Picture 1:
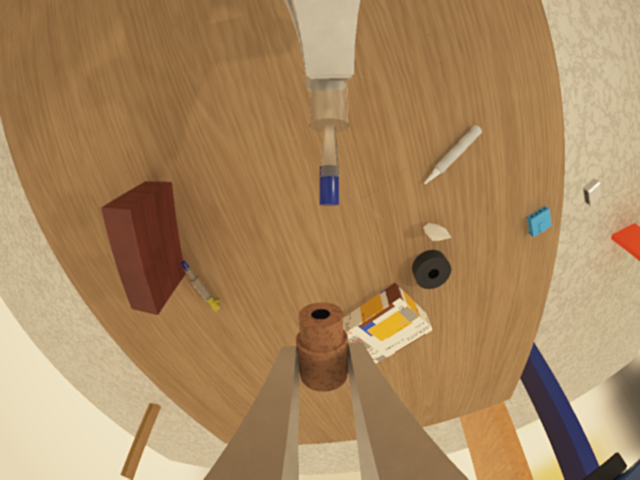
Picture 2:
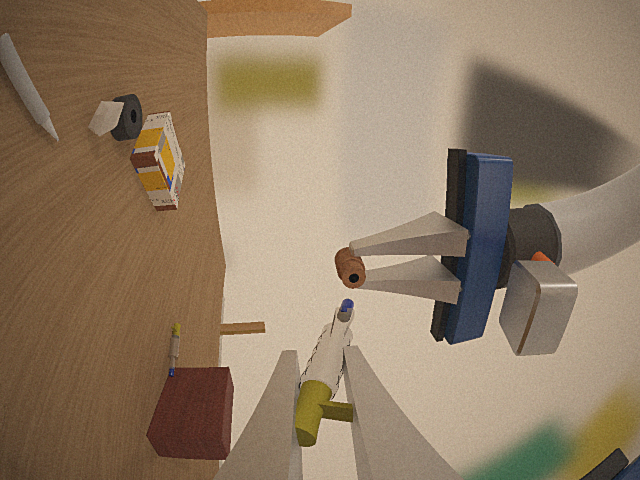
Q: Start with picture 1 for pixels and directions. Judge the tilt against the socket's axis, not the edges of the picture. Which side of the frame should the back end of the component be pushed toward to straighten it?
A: Left
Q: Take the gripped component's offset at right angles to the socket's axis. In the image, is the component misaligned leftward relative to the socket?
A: No
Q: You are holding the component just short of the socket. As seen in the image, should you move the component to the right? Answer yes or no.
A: No
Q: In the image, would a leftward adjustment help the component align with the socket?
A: Yes
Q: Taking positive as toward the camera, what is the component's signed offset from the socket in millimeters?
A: -7.2 mm
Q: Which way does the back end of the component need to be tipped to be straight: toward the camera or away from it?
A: The back end needs to be tipped toward the camera.
